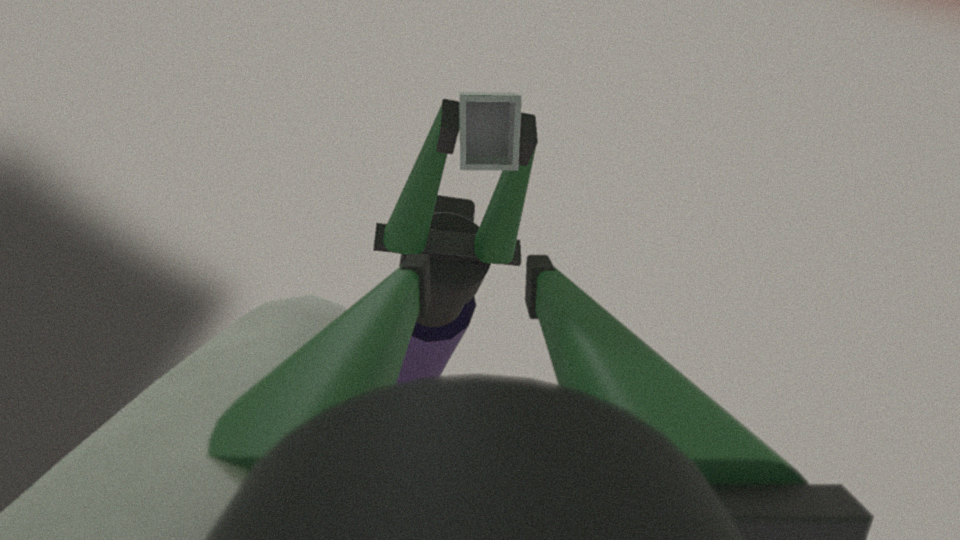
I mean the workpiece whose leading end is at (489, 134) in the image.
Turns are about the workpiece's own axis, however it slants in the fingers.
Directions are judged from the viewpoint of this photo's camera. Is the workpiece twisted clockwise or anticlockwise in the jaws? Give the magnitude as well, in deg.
9.1 deg anticlockwise
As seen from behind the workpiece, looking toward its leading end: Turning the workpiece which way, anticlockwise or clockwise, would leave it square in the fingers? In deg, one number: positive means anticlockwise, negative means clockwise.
9.1
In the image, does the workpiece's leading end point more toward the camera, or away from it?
Toward
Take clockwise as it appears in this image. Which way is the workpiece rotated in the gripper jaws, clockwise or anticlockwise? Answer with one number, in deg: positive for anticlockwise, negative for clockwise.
9.1
